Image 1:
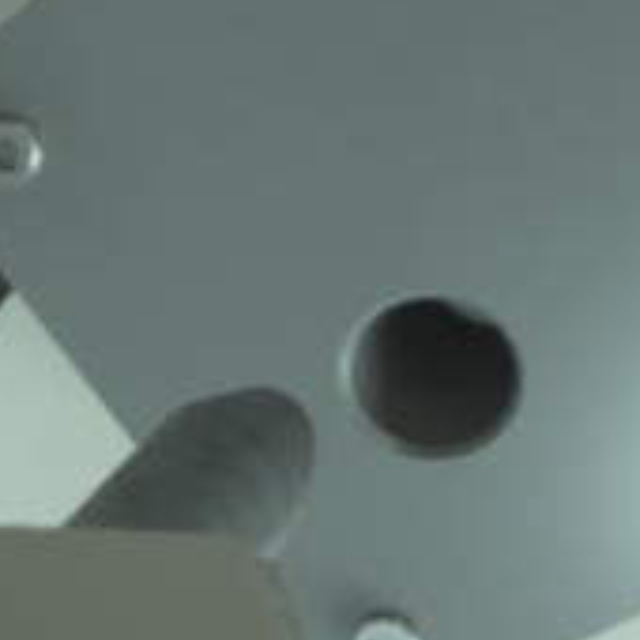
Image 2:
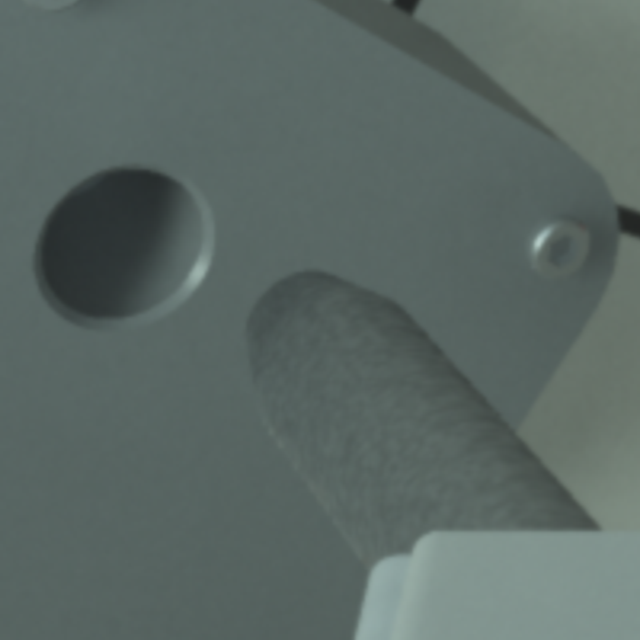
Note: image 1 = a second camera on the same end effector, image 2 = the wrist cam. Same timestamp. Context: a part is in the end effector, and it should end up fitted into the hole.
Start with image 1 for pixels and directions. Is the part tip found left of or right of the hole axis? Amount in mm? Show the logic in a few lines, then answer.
Tip at (261, 439), hole at (429, 377)
Gap along the axis ≈ 11.9 mm
Pushed straight in, it lands at (325, 344)
Its miss has a component of 108.7 px left
Scale that way ≈ 18.37 px/mm
Offset = 108.7 / 18.37 = 5.9 mm
=> 5.9 mm left
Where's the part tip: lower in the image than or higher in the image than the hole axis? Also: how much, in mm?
0.5 mm higher
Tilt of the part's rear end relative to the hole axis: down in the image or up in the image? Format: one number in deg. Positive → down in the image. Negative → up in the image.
-3
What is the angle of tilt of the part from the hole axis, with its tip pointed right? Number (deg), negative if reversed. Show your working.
Tip at (261, 439)
10 mm back along its center line: (191, 516)
If it were straight, that would be at (201, 529)
The difference has a component of 12.1 px left
At about 20.03 px/mm, that's 12.1 / 20.03 = 0.6 mm
Its rear end leans asin(0.6 / 10) = 3° that way, so its tip points right
=> 3
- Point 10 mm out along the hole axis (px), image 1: (380, 460)
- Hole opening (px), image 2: (126, 248)
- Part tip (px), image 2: (299, 322)
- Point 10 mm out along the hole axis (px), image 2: (175, 331)
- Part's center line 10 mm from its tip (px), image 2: (380, 422)
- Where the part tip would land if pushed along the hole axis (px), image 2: (231, 226)
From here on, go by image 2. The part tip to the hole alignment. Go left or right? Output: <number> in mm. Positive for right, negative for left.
-5.9
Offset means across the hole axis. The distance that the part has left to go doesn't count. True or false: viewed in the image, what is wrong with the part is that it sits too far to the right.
True
